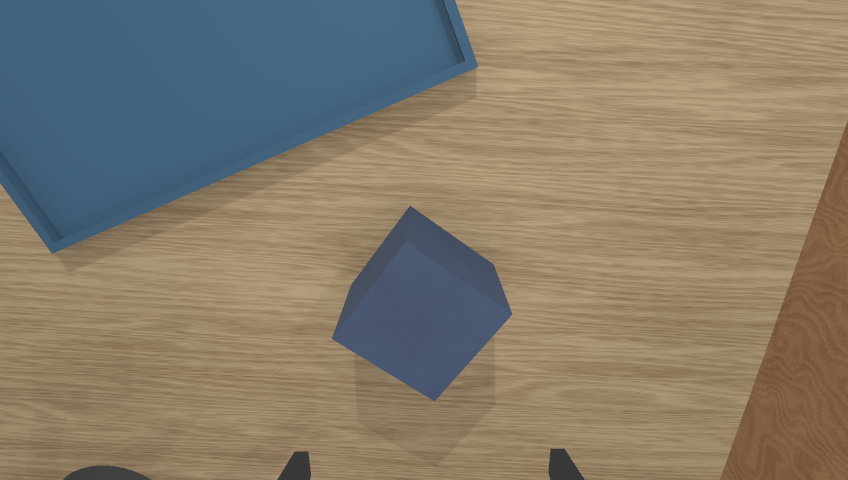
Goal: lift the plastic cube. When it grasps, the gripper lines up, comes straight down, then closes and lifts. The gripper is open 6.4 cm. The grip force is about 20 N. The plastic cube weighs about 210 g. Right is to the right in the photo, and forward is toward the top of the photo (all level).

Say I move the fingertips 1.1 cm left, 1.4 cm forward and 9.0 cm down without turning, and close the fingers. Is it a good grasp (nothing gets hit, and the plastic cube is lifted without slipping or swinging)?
No.

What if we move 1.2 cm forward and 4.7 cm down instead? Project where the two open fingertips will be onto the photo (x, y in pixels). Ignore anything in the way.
[337, 333] and [518, 331]

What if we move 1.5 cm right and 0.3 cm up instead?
[365, 474] and [611, 472]

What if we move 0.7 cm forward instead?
[307, 441] and [551, 438]

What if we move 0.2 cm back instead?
[310, 468] and [548, 465]

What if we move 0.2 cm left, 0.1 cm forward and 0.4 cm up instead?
[297, 471] and [545, 469]

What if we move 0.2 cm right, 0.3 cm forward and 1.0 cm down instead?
[323, 425] and [547, 422]
